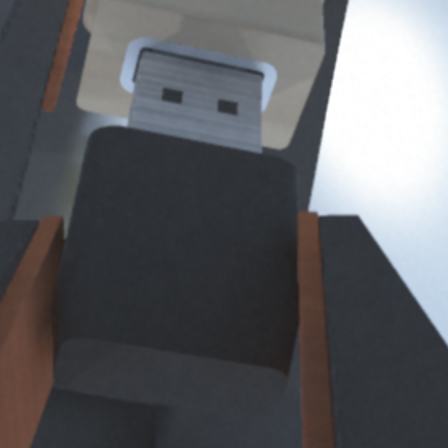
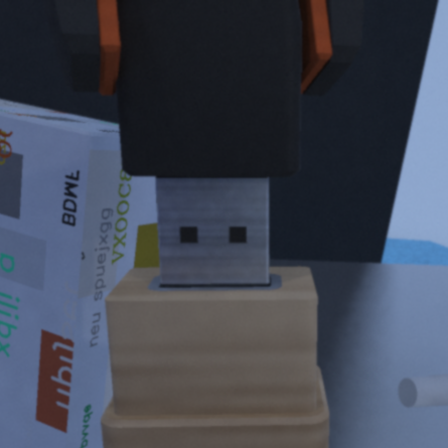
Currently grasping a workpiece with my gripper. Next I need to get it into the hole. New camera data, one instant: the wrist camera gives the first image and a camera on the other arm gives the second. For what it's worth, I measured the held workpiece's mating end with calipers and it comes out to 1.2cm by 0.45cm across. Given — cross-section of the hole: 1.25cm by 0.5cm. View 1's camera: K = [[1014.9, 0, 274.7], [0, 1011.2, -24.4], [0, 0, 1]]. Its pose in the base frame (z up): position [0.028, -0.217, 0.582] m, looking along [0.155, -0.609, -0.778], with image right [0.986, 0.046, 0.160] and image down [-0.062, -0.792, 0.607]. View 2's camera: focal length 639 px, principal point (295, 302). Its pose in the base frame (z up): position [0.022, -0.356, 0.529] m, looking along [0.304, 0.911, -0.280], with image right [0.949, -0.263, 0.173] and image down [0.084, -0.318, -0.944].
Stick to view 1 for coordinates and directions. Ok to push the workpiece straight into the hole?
Yes. It's lined up and straight, so push it straight in.
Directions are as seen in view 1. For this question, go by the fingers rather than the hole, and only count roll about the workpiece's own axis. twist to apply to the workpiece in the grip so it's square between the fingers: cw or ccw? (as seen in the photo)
ccw
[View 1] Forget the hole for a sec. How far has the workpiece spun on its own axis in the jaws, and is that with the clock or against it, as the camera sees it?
17 degrees with the clock
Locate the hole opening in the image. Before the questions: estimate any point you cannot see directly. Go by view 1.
(198, 77)
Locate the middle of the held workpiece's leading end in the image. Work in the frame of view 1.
(198, 78)
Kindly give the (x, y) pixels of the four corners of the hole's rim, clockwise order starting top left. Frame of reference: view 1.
(140, 45), (266, 72), (253, 108), (131, 83)
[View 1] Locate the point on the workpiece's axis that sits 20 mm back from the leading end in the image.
(183, 238)
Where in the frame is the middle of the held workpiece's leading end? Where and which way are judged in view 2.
(216, 280)
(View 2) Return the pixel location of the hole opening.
(216, 282)
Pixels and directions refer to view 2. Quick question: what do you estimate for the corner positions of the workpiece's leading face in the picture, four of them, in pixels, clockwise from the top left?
(166, 275), (269, 275), (269, 285), (160, 286)
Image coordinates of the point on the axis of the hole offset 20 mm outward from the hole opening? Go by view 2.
(210, 98)
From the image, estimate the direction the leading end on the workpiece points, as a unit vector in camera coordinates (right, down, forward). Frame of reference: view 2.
[-0.01, 0.96, 0.29]
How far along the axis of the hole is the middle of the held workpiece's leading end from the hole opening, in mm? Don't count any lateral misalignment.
0.2 mm
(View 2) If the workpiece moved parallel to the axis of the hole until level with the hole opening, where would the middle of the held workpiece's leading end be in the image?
(216, 282)
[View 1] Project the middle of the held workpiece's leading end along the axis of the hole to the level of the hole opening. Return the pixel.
(198, 77)
